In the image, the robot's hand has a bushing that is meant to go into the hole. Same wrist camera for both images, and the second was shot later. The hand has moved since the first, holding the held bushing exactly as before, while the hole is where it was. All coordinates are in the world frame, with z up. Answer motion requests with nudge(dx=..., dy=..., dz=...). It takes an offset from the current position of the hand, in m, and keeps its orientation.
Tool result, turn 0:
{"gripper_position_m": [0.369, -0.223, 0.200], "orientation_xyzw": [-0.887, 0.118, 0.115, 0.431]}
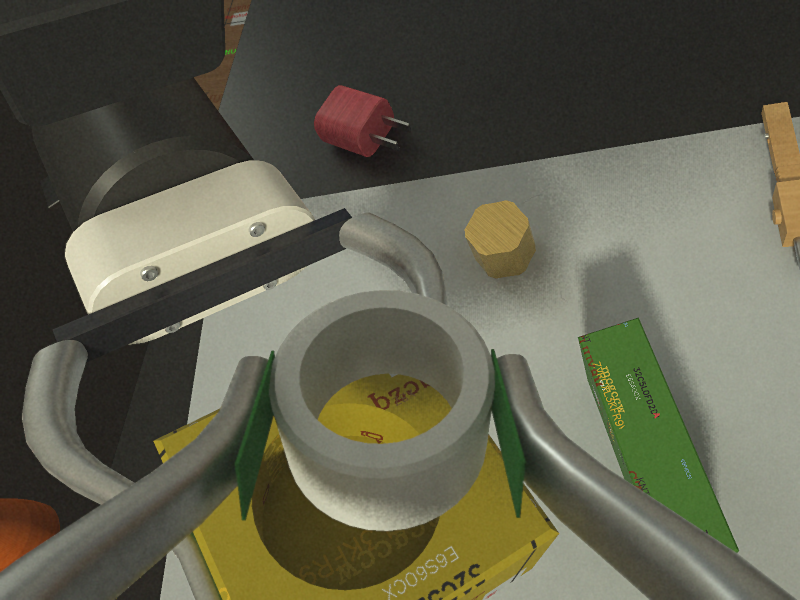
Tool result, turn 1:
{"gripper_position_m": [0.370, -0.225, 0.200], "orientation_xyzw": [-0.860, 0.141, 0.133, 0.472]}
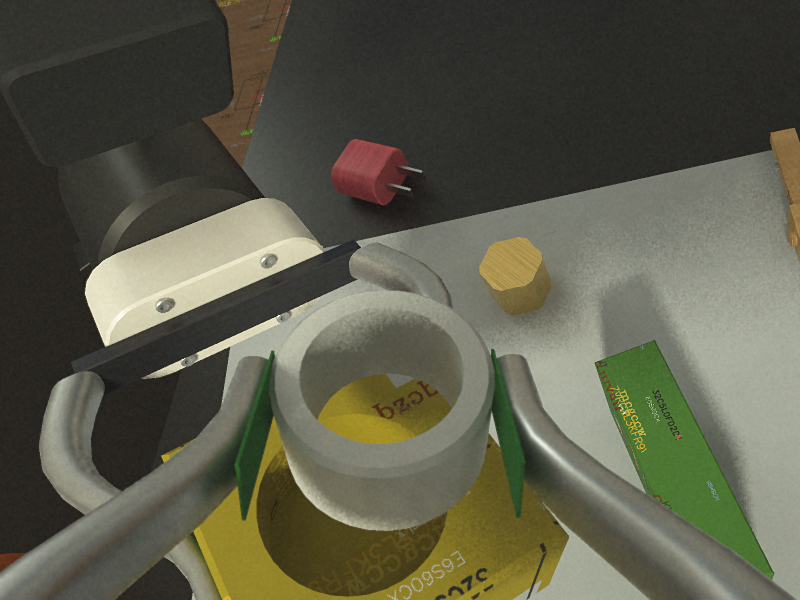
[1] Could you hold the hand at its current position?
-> nudge(dx=0.000, dy=0.000, dz=0.000)
